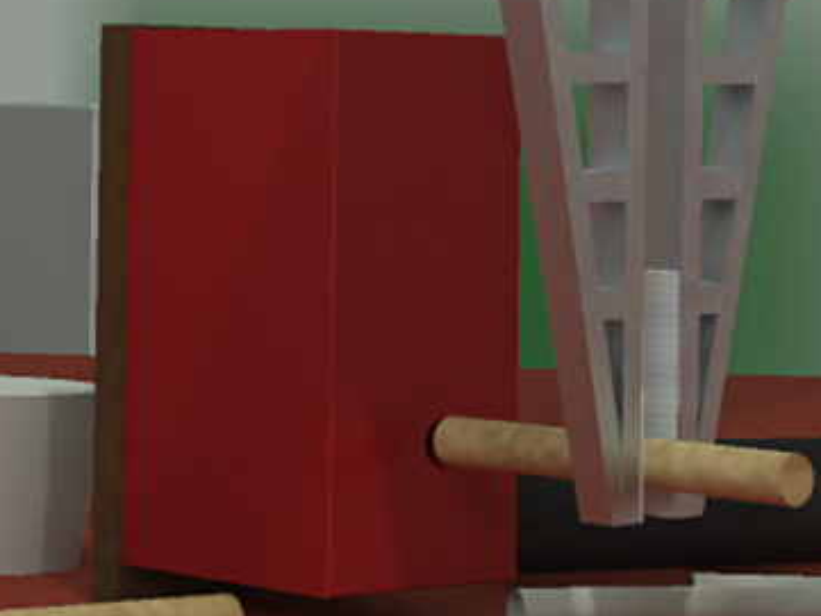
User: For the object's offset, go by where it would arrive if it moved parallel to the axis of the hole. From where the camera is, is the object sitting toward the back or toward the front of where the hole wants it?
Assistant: front

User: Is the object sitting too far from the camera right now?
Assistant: No

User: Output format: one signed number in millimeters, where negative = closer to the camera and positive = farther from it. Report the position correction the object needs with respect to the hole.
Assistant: 4
